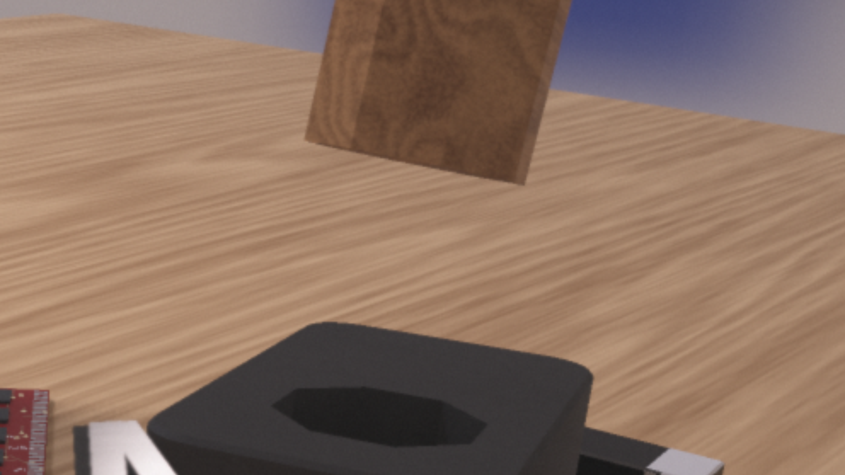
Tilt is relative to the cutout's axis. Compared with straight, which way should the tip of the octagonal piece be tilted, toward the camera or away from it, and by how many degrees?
Away from the camera, 7°
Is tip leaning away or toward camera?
toward
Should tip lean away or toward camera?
away
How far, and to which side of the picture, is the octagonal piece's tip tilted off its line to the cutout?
6° to the left
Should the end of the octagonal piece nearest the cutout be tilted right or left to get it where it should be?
right
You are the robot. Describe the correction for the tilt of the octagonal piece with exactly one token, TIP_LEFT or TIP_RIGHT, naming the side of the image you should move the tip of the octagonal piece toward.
TIP_RIGHT
